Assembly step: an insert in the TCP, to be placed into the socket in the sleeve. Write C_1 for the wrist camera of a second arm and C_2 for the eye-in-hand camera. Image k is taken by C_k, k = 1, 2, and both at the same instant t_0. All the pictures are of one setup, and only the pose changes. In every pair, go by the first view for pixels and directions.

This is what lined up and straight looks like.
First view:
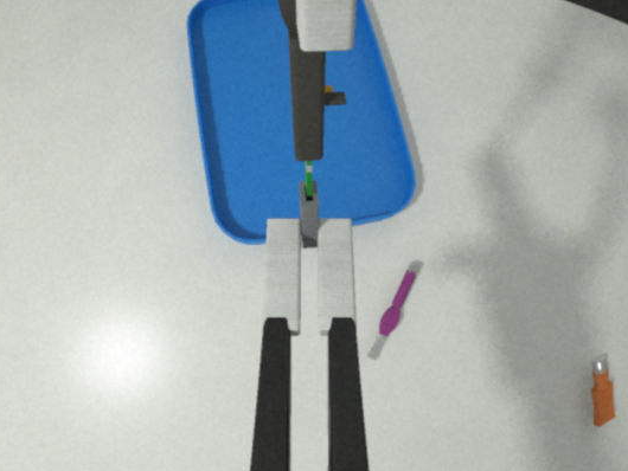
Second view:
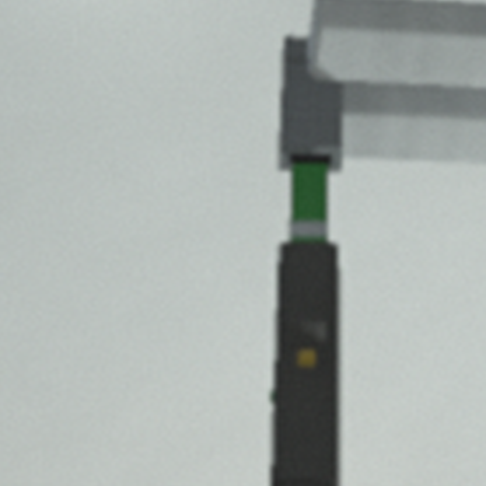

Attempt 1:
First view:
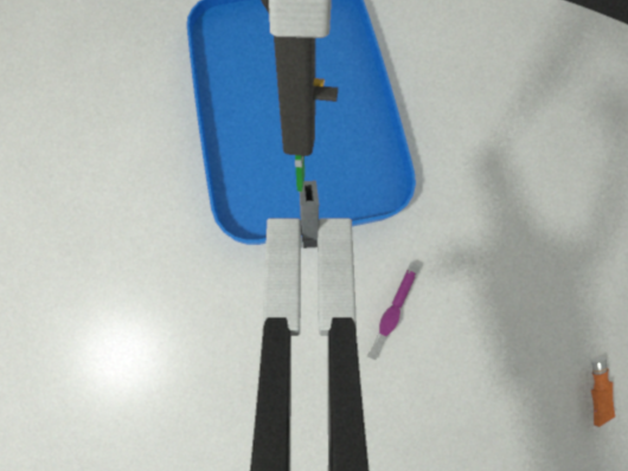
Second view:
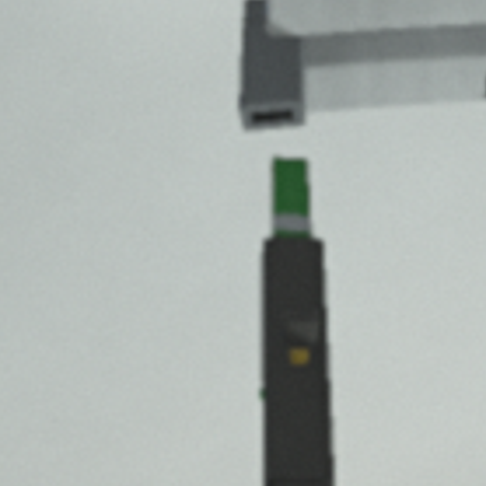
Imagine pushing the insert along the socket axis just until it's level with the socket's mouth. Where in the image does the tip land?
[301, 199]

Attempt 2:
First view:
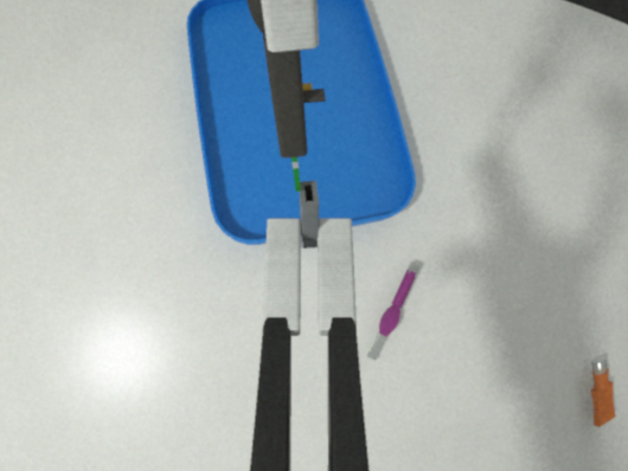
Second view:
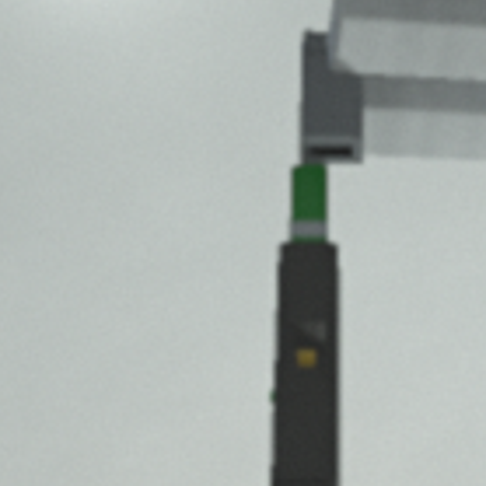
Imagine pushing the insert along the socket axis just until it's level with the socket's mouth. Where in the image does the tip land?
[297, 186]

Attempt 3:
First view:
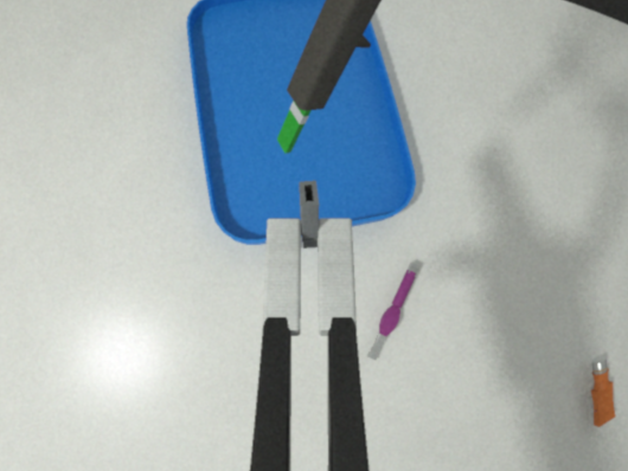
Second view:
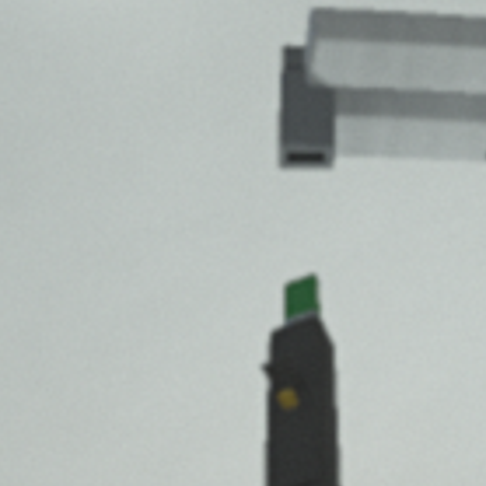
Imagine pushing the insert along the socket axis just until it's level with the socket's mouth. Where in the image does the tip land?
[287, 193]

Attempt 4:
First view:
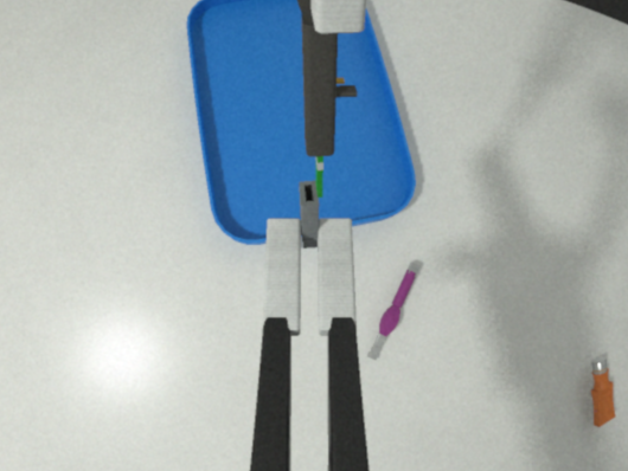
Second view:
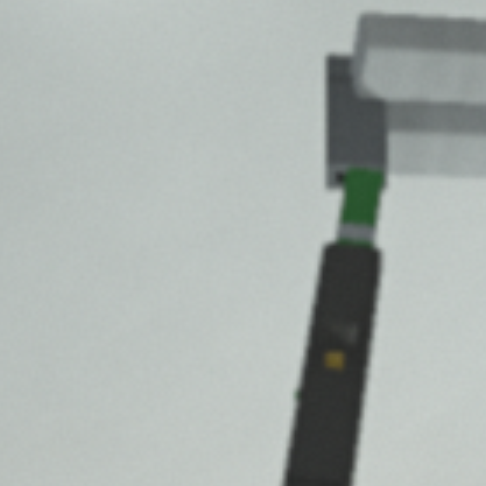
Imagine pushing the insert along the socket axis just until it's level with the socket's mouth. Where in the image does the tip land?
[319, 195]

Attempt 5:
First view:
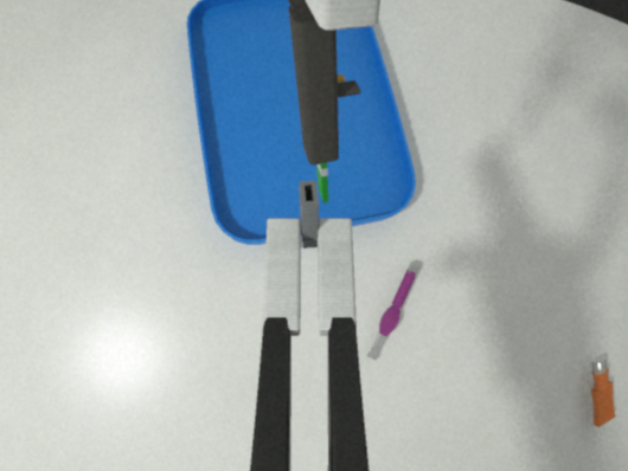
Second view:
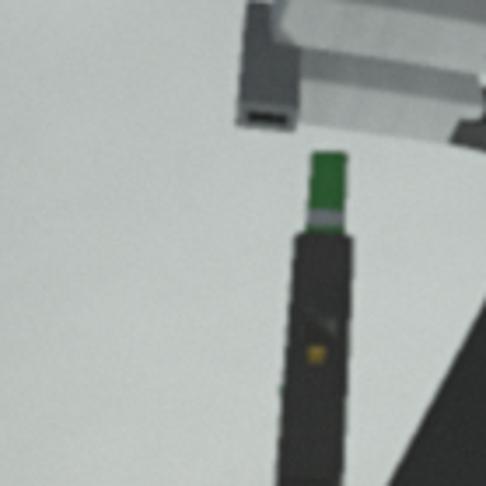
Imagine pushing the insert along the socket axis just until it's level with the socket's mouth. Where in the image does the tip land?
[322, 216]
